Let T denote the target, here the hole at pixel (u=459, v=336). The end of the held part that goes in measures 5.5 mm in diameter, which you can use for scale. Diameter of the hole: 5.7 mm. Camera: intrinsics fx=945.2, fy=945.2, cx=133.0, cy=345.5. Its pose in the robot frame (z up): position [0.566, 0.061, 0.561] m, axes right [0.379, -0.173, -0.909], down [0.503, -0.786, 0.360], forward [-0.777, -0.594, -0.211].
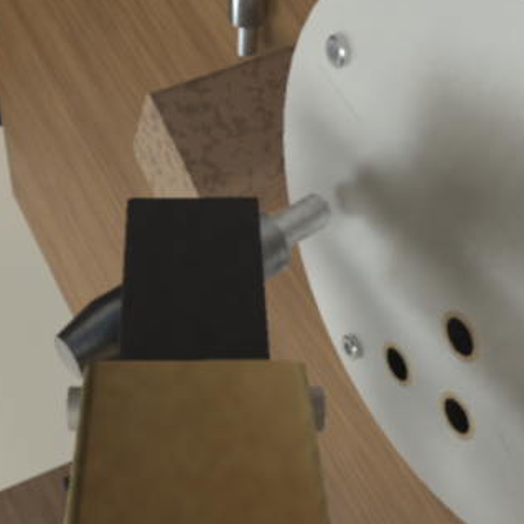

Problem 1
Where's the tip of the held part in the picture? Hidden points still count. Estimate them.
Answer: (322, 207)

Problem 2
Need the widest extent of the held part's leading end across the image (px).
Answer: 25 px

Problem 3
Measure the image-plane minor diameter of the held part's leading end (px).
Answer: 14 px

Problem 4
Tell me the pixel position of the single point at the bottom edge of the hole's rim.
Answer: (467, 356)

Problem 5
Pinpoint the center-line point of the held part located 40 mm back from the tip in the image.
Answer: (107, 334)

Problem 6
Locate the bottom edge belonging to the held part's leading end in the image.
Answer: (328, 218)

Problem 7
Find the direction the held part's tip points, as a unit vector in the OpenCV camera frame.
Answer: [0.81, -0.49, 0.31]

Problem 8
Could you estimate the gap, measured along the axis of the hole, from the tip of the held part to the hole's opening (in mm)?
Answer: 2.7 mm

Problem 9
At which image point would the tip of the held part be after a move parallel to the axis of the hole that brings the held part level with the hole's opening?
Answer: (337, 201)

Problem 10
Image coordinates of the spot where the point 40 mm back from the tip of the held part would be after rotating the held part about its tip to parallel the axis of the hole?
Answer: (82, 298)

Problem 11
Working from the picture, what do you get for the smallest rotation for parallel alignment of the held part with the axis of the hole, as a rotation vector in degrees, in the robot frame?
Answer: [-3, -10, 0]

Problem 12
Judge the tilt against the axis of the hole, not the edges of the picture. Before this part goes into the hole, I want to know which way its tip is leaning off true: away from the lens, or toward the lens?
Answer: Away from the lens

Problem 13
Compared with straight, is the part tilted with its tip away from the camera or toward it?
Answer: It's tilted with its tip away from the camera.

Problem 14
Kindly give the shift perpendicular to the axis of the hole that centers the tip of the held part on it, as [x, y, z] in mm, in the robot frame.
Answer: [29.5, -7.7, 0.0]

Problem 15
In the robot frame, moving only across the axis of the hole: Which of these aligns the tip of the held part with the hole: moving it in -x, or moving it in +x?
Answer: +x

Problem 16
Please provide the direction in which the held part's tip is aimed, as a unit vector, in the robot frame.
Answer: [-0.18, 0.06, -0.98]

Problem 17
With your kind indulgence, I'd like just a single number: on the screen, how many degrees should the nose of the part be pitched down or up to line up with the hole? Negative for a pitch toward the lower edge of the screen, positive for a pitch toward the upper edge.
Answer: -9°

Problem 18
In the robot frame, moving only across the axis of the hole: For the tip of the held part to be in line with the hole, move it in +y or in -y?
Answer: -y

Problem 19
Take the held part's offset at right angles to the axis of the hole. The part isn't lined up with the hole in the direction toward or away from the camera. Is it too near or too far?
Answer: Too far

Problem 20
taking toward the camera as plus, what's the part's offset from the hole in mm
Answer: -18.2 mm
